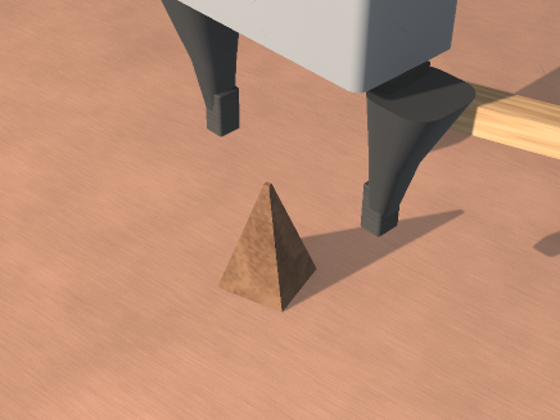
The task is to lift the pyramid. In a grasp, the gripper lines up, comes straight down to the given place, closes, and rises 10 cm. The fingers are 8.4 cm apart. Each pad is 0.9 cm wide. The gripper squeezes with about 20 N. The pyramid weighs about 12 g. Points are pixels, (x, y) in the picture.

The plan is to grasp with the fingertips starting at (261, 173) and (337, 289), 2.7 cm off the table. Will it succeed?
No.
